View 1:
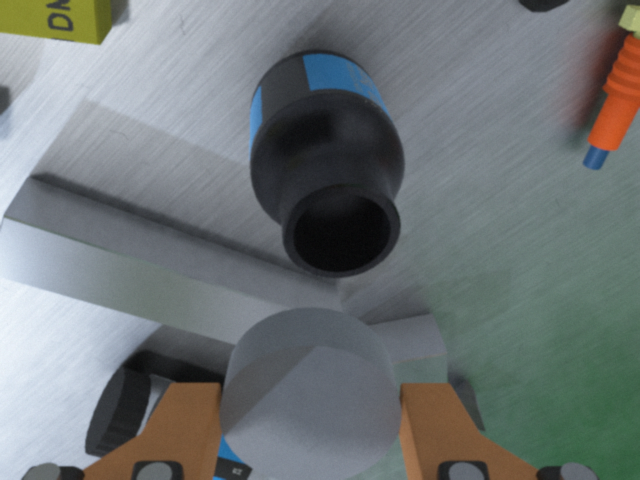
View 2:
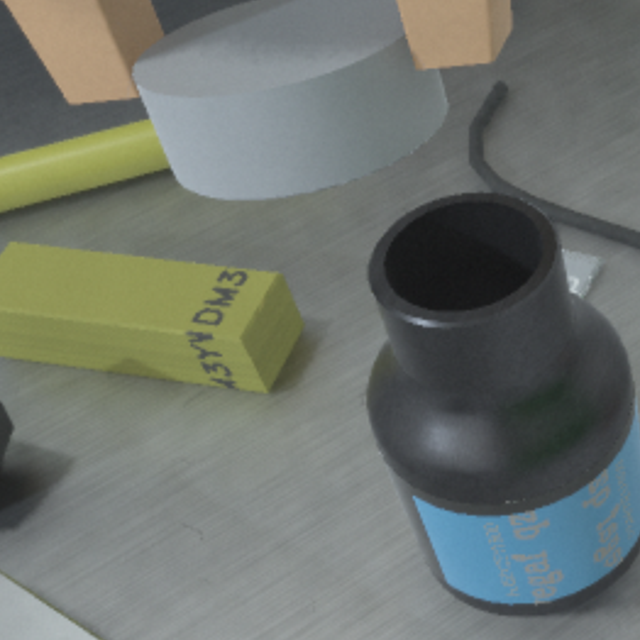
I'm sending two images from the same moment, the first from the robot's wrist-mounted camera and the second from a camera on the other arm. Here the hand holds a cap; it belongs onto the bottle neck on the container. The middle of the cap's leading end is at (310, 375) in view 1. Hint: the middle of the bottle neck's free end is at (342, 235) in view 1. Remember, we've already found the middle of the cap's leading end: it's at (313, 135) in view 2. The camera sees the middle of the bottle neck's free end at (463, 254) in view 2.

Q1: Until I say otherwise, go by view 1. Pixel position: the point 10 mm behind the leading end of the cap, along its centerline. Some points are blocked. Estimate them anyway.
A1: (310, 413)
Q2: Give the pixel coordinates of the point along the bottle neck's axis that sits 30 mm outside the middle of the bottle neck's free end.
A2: (364, 337)
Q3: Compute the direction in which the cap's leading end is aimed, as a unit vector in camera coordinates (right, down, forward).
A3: [0.00, -0.43, 0.90]
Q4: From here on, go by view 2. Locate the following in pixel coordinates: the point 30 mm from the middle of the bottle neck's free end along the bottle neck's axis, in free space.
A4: (412, 67)
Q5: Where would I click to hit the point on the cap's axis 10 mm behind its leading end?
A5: (283, 50)
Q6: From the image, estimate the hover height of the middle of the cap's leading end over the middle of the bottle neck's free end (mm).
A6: 29 mm
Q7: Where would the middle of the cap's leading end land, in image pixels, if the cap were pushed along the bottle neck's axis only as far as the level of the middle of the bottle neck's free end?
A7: (377, 313)
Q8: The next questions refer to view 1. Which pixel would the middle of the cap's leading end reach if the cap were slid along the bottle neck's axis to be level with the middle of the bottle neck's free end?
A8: (299, 275)
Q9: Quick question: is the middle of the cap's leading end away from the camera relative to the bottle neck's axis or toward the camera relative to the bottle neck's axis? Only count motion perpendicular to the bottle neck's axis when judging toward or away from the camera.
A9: Away
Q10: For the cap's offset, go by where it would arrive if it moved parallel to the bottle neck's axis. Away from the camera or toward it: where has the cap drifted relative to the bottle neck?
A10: Away from it
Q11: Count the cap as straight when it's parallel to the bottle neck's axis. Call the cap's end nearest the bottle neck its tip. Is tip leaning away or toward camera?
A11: away
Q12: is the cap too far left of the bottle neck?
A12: yes
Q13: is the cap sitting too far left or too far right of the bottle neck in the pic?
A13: too far left
